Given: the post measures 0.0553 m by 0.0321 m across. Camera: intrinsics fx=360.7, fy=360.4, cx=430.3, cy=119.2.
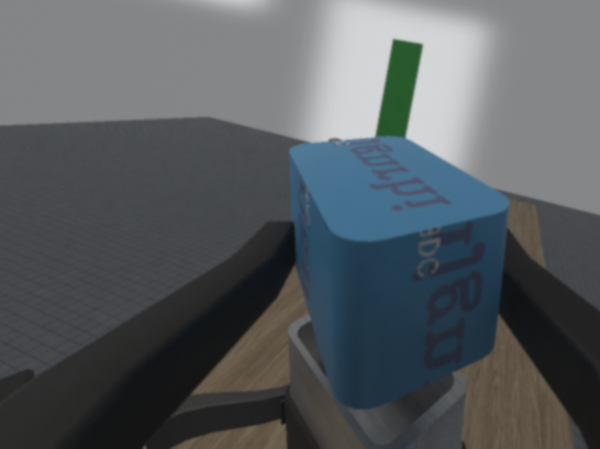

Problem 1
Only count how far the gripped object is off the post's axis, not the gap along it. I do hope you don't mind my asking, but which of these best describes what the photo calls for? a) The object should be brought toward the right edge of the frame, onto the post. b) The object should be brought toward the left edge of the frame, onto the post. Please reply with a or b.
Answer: b
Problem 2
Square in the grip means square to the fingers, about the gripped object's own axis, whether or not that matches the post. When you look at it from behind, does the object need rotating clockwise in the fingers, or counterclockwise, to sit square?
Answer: clockwise
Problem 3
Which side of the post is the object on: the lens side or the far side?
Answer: the lens side
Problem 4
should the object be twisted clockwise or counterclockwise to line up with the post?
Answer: counterclockwise
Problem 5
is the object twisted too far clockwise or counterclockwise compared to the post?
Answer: clockwise
